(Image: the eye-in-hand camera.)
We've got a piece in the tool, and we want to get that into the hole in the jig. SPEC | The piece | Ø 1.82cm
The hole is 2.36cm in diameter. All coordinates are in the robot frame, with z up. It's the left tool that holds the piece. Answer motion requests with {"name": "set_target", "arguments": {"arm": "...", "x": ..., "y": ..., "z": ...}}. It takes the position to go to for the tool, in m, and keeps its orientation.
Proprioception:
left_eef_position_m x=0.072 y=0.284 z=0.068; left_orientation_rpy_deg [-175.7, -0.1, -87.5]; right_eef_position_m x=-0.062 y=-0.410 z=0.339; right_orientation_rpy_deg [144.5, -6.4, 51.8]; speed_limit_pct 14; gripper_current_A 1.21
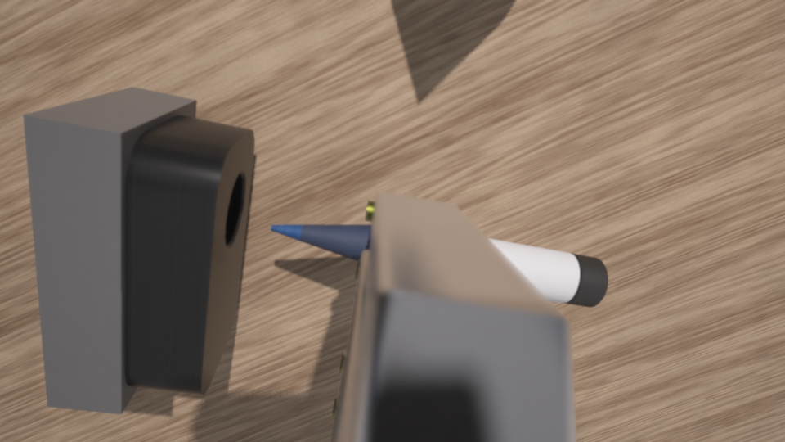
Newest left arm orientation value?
[-175.7, -0.1, -87.5]
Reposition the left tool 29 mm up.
{"name": "set_target", "arguments": {"arm": "left", "x": 0.072, "y": 0.284, "z": 0.097}}
